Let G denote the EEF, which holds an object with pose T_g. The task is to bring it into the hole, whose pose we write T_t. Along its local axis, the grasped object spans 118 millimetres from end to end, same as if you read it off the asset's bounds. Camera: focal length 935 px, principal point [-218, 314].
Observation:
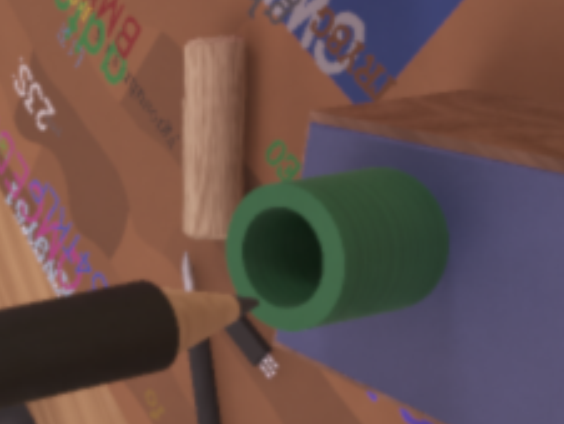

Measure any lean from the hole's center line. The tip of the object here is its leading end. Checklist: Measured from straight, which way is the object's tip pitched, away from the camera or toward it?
The tip is pitched 2° toward the camera.
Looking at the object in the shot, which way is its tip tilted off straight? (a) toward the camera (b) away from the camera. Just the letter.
a
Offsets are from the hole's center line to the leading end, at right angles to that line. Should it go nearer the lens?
No
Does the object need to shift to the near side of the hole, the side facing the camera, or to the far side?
far
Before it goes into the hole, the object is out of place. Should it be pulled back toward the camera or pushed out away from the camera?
Pushed out
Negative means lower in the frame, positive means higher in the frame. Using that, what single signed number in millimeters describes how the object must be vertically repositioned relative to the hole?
+8.1 mm
